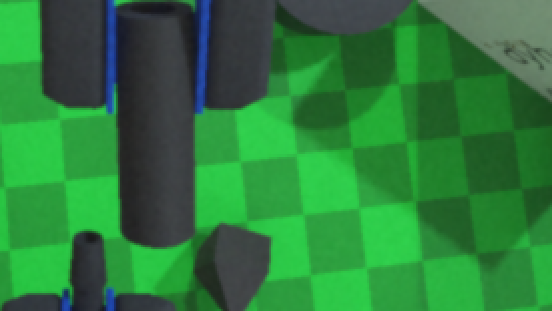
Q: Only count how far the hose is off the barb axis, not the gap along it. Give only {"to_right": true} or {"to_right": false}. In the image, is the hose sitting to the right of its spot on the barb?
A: {"to_right": true}
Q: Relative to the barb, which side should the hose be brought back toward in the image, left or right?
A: Left
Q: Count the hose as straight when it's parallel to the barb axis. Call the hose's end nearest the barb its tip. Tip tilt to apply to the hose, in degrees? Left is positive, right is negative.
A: +2°
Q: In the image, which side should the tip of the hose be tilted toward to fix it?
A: Left
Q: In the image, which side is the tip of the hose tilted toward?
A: Right
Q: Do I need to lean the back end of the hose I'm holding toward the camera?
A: Yes.
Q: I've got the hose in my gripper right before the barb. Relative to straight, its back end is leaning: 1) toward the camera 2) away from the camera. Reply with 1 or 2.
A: 2
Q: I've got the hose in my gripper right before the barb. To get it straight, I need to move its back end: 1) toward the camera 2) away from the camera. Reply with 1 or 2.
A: 1
